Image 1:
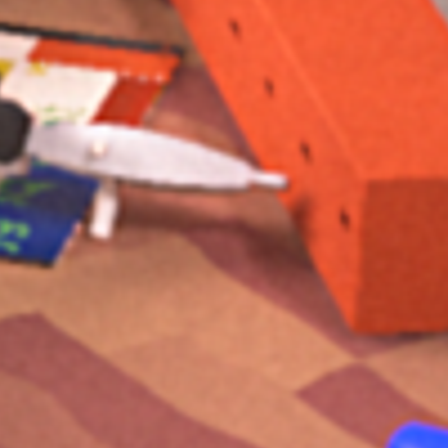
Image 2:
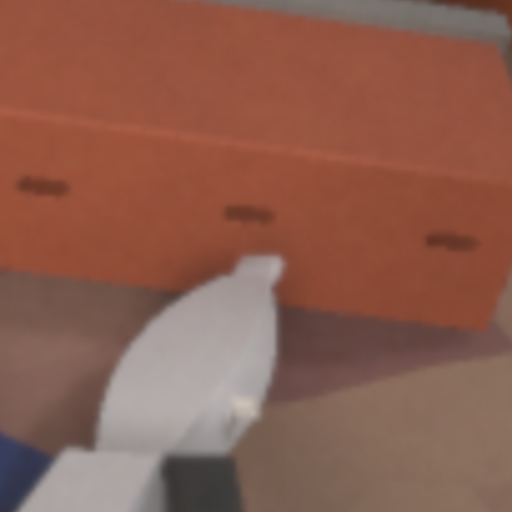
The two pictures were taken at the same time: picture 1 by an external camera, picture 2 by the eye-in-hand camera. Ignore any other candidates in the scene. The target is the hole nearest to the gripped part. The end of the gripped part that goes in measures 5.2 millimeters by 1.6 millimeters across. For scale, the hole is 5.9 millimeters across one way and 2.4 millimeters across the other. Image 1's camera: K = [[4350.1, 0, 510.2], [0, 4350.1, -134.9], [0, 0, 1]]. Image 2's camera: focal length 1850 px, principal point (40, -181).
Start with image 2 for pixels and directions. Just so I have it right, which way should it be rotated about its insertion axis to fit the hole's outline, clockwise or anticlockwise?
Clockwise
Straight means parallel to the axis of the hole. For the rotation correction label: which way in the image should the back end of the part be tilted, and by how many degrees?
Right, 25°
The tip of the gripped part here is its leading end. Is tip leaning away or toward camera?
away
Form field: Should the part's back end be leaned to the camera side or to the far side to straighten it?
The back end should be leaned 11° to the far side.
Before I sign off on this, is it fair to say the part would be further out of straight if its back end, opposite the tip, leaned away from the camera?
No
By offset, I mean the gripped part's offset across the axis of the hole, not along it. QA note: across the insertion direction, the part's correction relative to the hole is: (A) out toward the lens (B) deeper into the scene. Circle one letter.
A
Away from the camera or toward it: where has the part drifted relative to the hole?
Away from it
